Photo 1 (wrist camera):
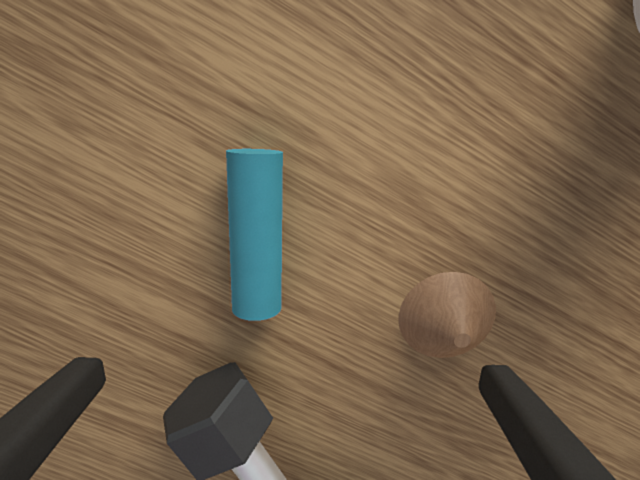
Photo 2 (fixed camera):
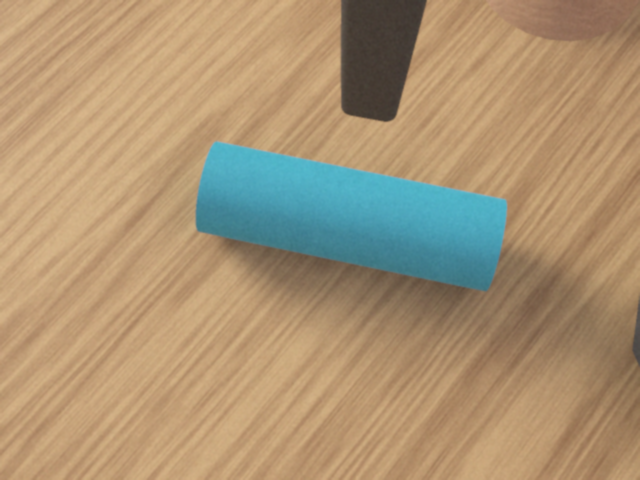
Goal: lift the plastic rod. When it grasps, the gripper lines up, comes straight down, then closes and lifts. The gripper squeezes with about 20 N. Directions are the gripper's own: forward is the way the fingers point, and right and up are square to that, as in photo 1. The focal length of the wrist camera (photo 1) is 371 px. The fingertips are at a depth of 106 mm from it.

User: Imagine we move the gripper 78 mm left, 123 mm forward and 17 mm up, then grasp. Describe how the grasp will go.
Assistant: A finger hits the plastic rod on the way in.

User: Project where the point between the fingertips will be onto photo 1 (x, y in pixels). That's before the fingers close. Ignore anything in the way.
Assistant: [172, 208]
